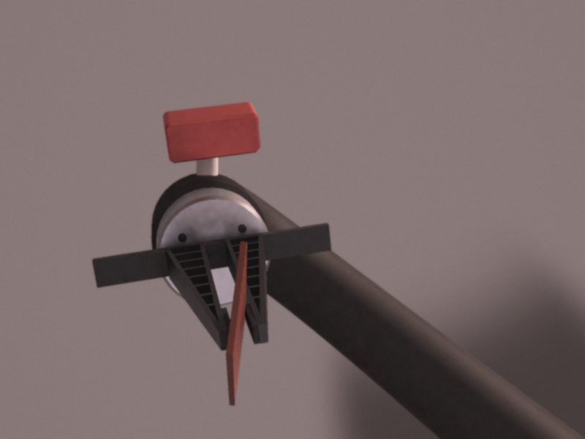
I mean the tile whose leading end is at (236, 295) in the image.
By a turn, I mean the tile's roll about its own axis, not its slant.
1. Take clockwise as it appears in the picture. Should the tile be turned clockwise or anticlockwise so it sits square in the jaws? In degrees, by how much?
17° anticlockwise
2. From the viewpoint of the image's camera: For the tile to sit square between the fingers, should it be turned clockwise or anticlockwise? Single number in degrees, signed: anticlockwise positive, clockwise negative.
17
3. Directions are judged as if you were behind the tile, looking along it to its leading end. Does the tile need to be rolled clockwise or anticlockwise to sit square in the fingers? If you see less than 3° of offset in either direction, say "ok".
clockwise
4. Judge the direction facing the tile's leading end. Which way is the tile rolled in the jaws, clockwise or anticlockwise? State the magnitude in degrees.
17° clockwise
